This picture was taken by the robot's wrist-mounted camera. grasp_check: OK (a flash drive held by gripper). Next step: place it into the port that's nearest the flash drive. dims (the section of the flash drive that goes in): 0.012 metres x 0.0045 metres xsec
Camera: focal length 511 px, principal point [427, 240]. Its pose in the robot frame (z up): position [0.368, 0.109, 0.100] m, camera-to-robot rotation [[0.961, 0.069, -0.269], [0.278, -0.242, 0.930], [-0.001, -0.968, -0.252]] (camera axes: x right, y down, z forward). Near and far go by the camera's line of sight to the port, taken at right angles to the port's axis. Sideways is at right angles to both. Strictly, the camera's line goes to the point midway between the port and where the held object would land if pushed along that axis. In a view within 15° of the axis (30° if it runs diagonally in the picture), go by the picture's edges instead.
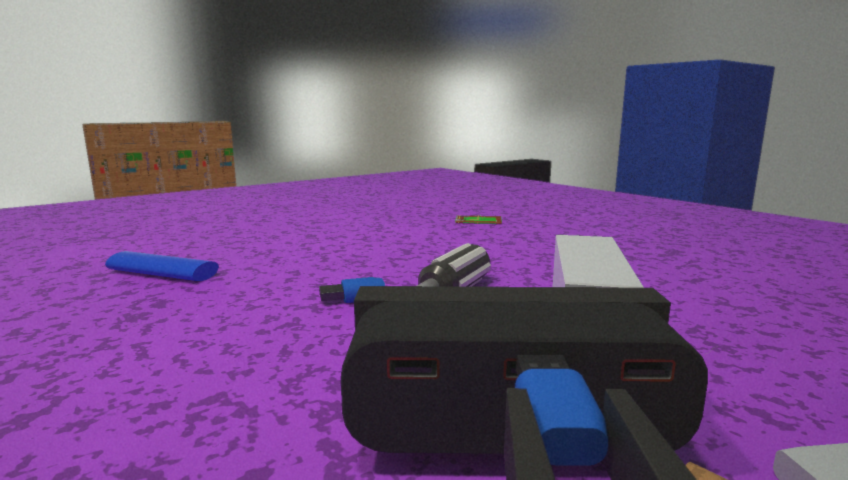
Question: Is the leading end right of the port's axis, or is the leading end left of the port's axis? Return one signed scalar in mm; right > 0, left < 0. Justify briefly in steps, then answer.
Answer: Leading end at [539, 362], port at [530, 369]
Gap along the axis ≈ 0.2 mm
Pushed straight in, it lands at [539, 362]
Its miss has a component of 11.2 px right
Scale that way ≈ 3.88 px/mm
Offset = 11.2 / 3.88 = 2.9 mm
=> +2.9
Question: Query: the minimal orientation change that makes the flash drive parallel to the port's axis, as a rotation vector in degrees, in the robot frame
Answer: [0, 0, 0]
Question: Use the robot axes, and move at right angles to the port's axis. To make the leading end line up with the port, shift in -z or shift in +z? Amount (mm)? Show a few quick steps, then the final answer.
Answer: Move right ≈ -2.9 mm, along [0.90, 0.24, 0.37]
Move away from the camera ≈ 1.1 mm, along [0.35, 0.09, -0.93]
z: -2.9 × 0.37 + 1.1 × -0.93 = -2.1 mm
=> 2.1 mm -z
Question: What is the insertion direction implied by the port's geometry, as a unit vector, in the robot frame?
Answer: [-0.26, 0.97, 0.00]
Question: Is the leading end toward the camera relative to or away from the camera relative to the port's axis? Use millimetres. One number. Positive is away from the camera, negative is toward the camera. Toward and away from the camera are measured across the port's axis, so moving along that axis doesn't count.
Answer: -1.1
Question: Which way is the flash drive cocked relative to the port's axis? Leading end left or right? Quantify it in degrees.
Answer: 0°
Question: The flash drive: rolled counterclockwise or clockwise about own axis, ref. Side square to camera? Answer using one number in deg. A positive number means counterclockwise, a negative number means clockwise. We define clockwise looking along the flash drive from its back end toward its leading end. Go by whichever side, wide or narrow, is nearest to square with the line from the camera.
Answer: -22
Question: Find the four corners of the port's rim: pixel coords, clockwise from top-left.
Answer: [506, 360], [554, 361], [553, 378], [505, 377]
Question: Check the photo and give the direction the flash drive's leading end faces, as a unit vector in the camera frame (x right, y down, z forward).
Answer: [0.02, -0.26, 0.97]
